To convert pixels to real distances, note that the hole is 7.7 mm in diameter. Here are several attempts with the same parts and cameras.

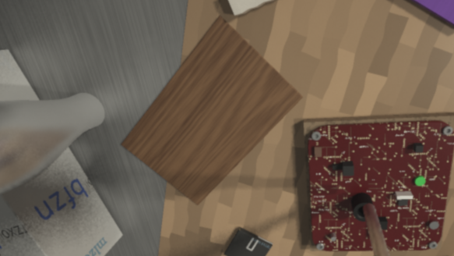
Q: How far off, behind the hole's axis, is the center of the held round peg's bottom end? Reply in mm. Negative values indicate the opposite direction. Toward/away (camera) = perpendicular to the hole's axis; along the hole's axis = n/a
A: -9
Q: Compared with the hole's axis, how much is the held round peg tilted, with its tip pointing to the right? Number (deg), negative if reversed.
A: 0
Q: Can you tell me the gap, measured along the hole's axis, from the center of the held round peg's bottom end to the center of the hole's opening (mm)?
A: 11

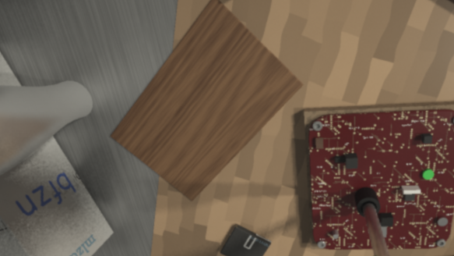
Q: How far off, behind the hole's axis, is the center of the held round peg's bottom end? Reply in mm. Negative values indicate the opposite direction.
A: 0
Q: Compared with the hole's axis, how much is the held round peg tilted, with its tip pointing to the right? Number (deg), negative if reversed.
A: 0
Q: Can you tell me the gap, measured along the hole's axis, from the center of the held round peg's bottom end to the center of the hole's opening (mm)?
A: 1
